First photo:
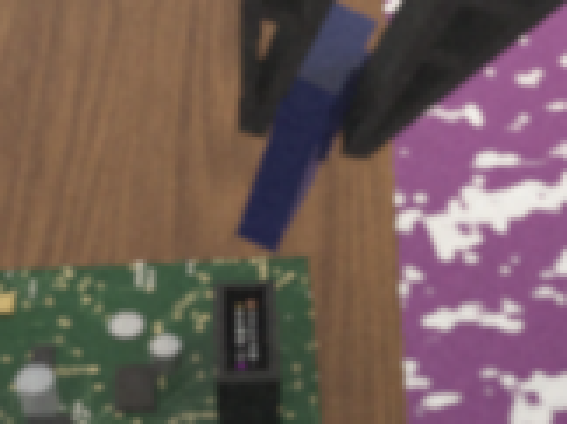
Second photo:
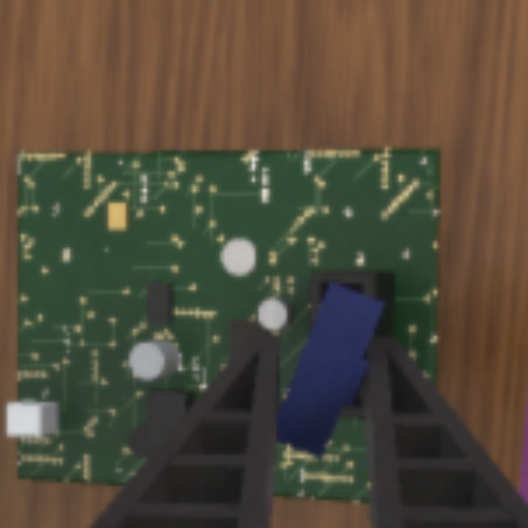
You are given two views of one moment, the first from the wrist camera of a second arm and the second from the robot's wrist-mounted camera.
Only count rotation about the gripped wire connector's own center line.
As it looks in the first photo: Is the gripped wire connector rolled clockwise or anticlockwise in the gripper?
clockwise
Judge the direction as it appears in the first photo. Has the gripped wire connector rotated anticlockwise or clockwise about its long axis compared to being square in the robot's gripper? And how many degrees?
clockwise, 21°
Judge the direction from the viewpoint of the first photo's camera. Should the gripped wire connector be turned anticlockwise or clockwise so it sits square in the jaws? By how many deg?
anticlockwise, 21°
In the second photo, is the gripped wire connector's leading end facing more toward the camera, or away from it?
away
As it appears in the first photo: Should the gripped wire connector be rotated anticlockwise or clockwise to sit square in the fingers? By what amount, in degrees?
anticlockwise, 21°
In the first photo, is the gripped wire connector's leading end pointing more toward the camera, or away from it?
away
